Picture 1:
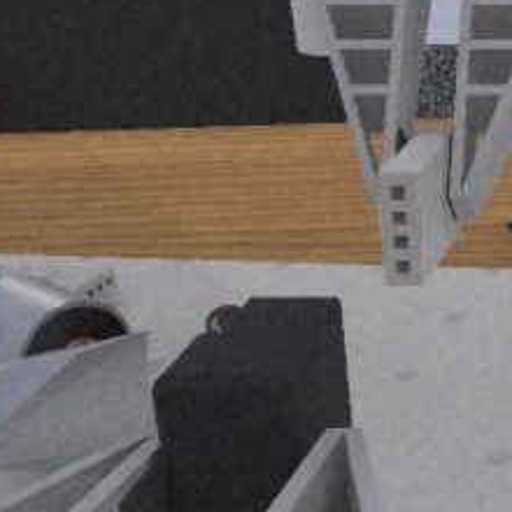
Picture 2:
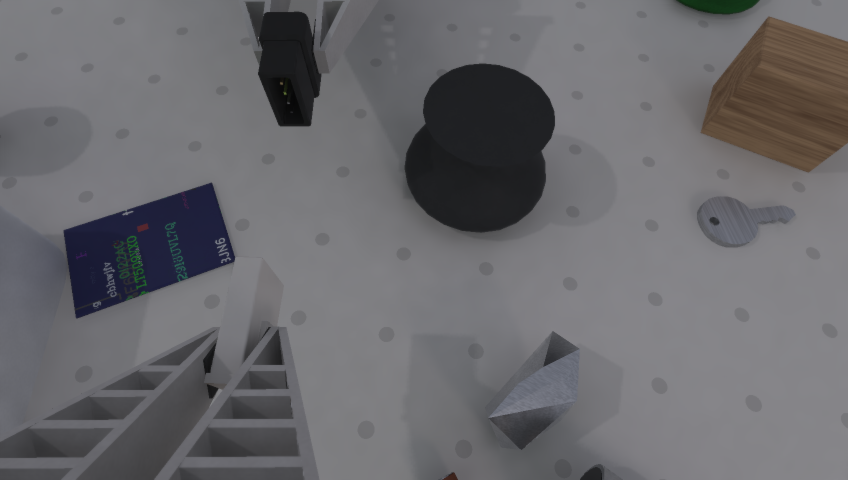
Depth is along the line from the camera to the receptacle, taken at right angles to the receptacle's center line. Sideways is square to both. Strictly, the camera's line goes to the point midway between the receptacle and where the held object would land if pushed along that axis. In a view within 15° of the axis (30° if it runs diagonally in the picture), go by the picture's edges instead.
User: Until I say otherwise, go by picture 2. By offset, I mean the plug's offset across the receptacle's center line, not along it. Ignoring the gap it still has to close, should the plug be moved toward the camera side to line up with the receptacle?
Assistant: No

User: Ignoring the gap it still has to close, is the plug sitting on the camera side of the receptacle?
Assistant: Yes

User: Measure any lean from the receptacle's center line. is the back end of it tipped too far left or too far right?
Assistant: left

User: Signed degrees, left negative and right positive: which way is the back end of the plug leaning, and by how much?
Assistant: -2°

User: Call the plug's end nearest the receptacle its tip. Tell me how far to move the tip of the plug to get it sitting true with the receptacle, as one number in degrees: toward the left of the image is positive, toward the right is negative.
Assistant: 2°

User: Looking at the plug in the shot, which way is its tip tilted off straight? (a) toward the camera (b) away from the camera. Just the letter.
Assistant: a

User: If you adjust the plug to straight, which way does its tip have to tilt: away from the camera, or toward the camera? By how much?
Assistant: Away from the camera, 2 degrees

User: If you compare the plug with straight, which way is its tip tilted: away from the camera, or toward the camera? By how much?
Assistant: Toward the camera, 2 degrees
